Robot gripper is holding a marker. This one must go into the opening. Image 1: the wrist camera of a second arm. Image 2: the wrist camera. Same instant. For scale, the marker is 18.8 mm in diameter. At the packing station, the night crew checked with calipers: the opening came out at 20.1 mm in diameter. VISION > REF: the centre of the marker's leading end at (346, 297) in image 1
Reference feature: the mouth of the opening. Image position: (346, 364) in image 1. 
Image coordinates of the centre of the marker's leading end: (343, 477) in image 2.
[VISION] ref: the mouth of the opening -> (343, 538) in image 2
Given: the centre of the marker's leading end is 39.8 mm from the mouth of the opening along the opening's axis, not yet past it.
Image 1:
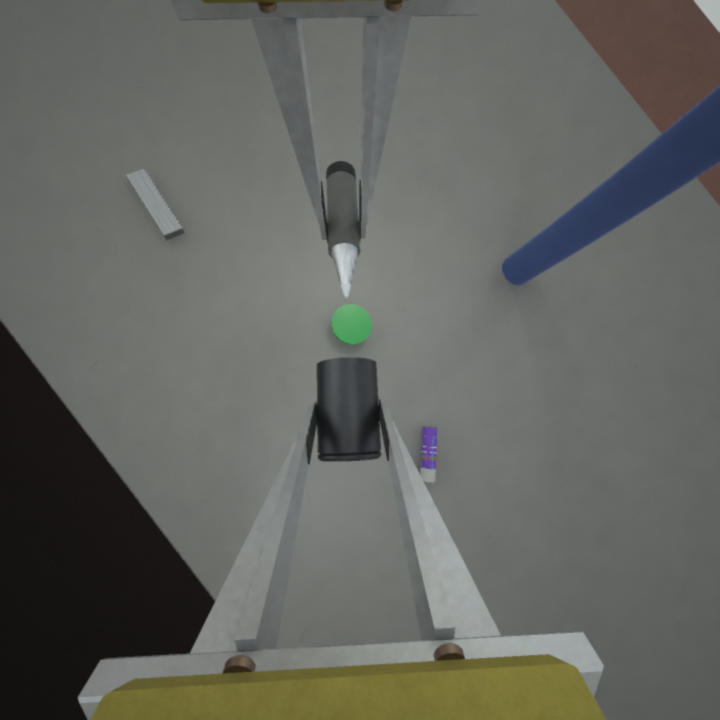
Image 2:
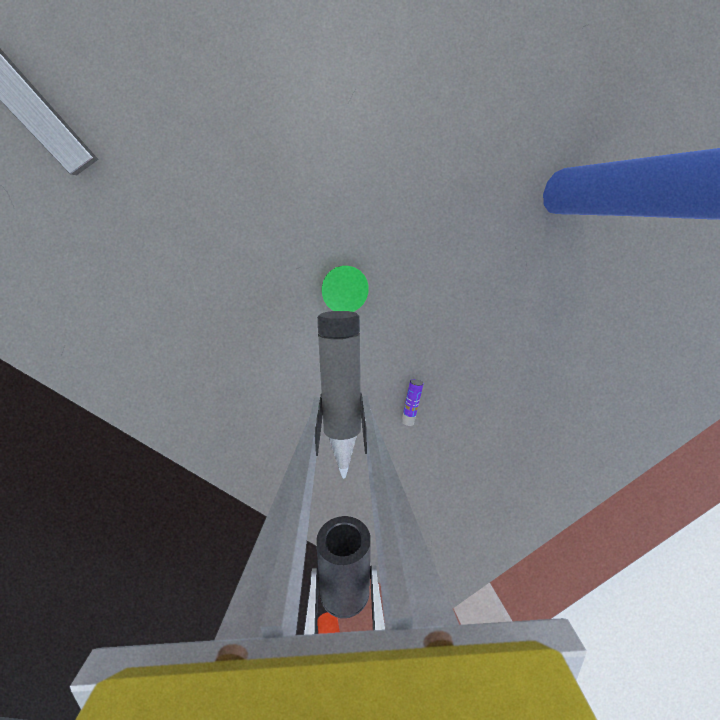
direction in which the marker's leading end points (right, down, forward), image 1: [0.05, 0.96, -0.28]
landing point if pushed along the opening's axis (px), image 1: (348, 366)

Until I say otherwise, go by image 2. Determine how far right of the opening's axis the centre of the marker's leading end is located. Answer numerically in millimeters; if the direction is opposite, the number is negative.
1.0

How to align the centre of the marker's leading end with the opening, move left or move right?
left
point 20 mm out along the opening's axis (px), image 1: (345, 327)
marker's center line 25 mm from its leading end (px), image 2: (342, 436)
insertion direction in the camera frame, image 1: [0.04, 0.97, -0.23]
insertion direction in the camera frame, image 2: [0.00, 0.92, 0.38]
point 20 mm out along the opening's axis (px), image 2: (342, 512)
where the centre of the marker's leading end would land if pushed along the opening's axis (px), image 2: (345, 530)
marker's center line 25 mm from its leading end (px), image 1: (344, 258)
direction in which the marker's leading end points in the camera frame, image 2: [0.01, 0.94, 0.34]

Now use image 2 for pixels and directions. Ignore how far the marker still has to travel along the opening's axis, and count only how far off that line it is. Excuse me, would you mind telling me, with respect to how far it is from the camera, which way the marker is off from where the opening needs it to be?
Too far from the camera

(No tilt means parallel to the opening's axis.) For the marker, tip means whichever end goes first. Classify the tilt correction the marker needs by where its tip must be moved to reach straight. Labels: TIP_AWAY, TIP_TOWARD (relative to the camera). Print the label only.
TIP_AWAY

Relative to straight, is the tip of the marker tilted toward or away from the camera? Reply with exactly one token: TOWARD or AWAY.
TOWARD
